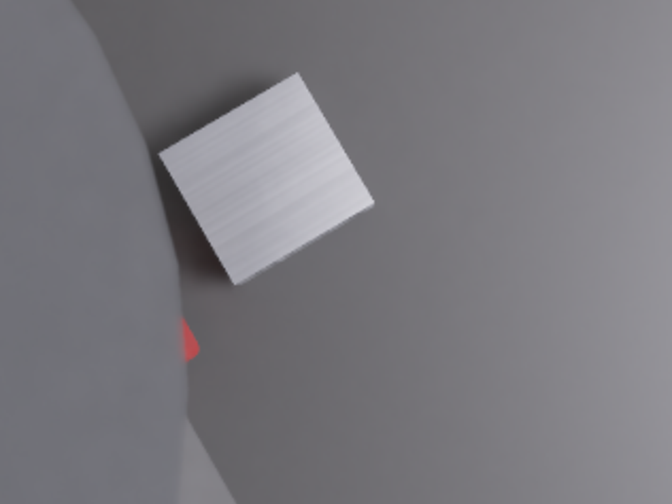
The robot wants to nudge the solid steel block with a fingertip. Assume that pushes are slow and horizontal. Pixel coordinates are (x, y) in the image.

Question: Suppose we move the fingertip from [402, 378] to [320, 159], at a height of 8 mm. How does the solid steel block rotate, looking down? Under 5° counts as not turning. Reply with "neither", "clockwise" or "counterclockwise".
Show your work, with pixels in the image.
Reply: In the image, it goes mostly up.
The center of mass is at [268, 180].
The push's line passes right of the center of mass.
Pushing up, right of the center of mass, turns it counterclockwise.
Answer: counterclockwise
